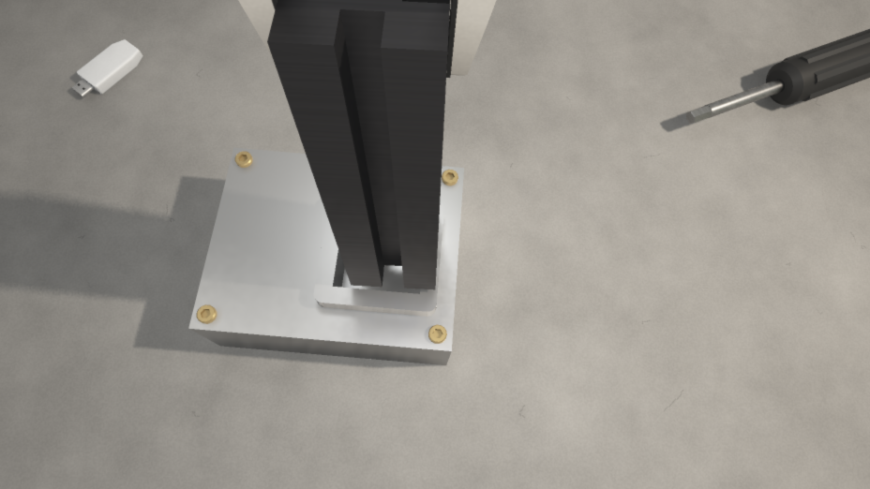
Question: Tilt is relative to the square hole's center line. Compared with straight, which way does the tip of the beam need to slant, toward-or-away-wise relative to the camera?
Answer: Away from the camera
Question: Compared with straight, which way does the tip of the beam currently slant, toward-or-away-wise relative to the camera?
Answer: Toward the camera
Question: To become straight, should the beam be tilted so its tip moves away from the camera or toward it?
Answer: It should be tilted so its tip moves away from the camera.
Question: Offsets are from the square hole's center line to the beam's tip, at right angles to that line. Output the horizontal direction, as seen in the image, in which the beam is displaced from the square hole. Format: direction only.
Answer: right
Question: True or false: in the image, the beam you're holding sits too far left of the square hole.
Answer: False
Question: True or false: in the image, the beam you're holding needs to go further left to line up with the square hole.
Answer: True
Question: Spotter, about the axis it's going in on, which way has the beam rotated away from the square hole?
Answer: Counterclockwise
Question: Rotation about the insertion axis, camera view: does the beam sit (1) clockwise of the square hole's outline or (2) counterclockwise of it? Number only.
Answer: 2
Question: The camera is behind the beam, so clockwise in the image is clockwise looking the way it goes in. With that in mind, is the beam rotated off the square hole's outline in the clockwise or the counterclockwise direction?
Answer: It's rotated off in the counterclockwise direction.
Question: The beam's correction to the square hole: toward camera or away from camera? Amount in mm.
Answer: Away from camera, 1.3 mm.
